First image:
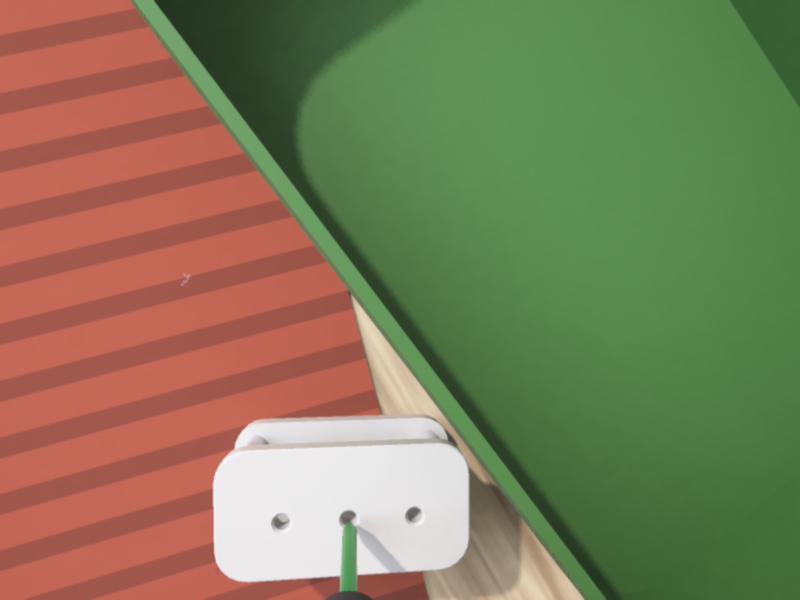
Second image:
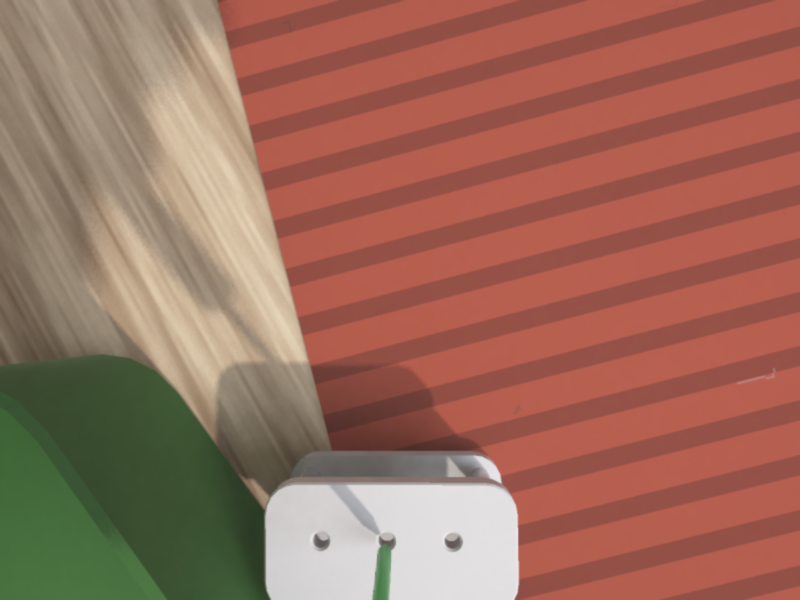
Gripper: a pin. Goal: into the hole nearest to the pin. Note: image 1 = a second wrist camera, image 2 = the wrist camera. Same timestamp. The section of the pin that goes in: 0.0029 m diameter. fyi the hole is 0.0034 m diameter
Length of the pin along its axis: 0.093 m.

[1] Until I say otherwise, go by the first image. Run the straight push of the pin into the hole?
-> Yes. It's lined up and straight, so guide it straight in.
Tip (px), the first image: (349, 522)
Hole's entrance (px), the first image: (349, 519)
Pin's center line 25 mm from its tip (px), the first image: (348, 586)
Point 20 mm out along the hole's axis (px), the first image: (352, 566)
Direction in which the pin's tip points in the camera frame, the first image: [-0.08, -0.02, 1.00]
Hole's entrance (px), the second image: (385, 541)
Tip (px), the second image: (385, 544)
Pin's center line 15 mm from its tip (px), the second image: (382, 577)
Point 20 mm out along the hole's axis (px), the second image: (378, 587)
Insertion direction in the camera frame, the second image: [0.04, 0.03, 1.00]
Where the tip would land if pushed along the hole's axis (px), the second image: (385, 541)
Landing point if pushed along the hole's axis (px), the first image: (349, 519)
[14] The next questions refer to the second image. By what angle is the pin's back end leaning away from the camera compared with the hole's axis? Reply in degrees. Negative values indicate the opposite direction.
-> 0
